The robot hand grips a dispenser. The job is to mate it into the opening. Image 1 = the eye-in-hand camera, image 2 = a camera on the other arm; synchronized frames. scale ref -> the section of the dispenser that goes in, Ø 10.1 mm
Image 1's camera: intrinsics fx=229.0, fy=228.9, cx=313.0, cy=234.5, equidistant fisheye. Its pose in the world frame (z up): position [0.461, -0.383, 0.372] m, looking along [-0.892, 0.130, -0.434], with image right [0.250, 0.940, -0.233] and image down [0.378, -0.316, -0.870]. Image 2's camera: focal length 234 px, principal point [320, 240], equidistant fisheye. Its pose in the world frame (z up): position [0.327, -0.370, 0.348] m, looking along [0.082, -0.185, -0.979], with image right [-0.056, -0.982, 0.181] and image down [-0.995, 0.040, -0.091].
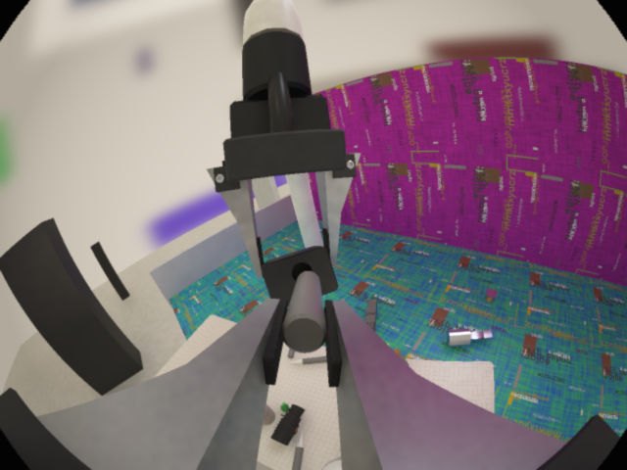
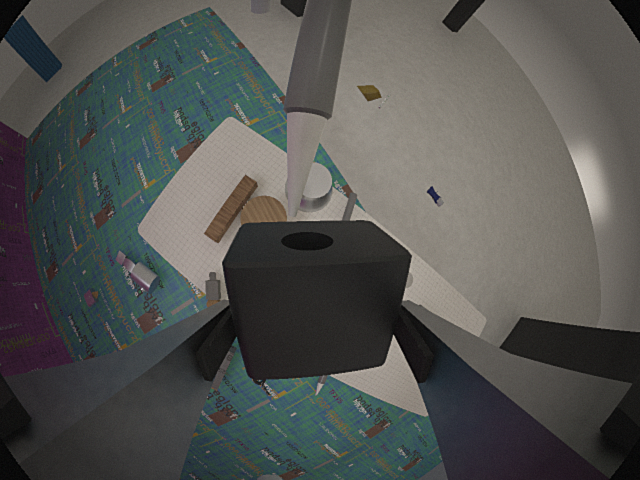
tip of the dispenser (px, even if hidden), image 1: [309, 273]
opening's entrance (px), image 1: [302, 272]
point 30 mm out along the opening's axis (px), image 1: [306, 279]
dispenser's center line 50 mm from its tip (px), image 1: [307, 294]
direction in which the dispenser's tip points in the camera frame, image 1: [0.00, -0.02, 1.00]
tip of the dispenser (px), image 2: [292, 215]
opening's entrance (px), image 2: [307, 240]
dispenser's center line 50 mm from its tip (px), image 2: [321, 37]
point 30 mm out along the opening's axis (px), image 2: [309, 126]
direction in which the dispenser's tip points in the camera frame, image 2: [-0.15, 0.94, 0.31]
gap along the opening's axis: 6.8 mm
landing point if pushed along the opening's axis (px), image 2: [292, 240]
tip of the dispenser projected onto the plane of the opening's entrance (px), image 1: [308, 271]
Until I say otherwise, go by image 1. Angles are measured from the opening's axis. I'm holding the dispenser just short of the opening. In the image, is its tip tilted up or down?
Up
